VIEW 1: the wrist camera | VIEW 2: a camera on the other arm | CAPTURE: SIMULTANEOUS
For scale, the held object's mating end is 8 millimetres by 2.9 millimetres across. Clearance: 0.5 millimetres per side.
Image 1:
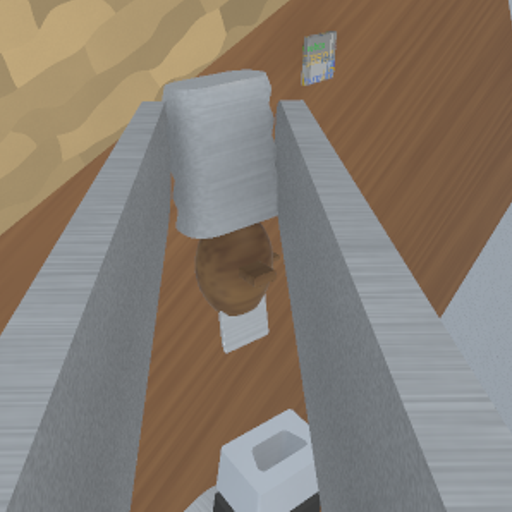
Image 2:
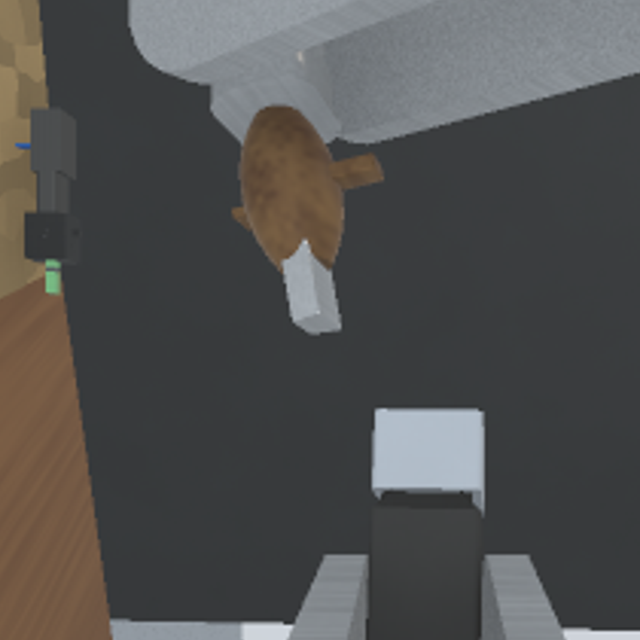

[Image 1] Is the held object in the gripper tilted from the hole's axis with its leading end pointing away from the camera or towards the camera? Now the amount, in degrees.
Towards, 4 degrees
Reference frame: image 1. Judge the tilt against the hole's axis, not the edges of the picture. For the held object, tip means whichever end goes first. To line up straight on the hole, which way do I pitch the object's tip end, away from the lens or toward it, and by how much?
Away from the lens, 4°
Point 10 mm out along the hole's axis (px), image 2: (436, 319)
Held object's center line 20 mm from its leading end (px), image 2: (278, 115)
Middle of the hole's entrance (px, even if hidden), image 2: (433, 429)
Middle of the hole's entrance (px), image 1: (276, 448)
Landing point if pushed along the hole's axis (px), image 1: (235, 394)
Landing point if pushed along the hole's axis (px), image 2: (310, 431)
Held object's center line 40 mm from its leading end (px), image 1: (215, 81)
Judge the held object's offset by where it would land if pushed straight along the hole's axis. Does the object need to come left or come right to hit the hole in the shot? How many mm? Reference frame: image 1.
Right, 7.2 mm
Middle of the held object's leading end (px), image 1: (242, 339)
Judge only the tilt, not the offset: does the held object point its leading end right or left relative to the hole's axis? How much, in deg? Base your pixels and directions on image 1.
Right, 13 degrees
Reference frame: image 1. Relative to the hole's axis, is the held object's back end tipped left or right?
Left
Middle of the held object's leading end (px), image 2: (316, 325)
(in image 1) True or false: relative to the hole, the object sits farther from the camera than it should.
True
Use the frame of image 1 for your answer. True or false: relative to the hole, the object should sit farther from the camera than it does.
False
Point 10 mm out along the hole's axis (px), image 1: (286, 387)
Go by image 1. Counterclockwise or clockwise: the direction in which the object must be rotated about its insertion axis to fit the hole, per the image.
counterclockwise
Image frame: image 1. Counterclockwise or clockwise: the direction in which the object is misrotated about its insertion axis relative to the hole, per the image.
clockwise
